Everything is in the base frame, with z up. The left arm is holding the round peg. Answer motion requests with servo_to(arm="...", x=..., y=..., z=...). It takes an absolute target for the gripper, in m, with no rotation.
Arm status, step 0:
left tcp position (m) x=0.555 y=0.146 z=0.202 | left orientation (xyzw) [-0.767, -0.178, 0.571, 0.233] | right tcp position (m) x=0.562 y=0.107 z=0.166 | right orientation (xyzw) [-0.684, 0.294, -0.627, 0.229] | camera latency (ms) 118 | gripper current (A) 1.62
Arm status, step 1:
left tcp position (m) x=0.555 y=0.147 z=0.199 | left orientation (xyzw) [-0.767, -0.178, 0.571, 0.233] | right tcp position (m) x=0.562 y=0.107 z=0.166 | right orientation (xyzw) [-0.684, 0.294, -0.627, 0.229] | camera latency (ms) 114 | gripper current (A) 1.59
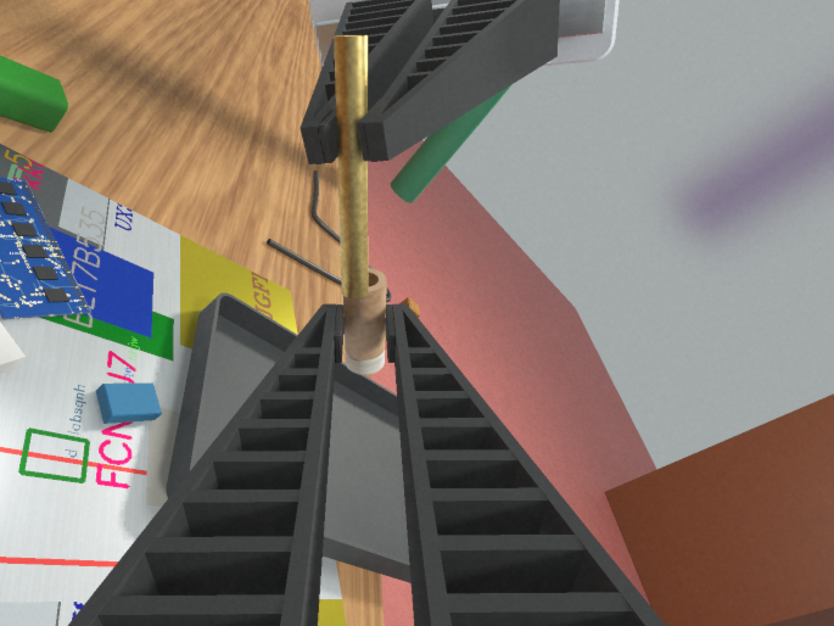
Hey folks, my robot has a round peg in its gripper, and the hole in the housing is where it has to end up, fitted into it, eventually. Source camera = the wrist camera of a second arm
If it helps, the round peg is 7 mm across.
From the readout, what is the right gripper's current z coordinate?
0.166 m
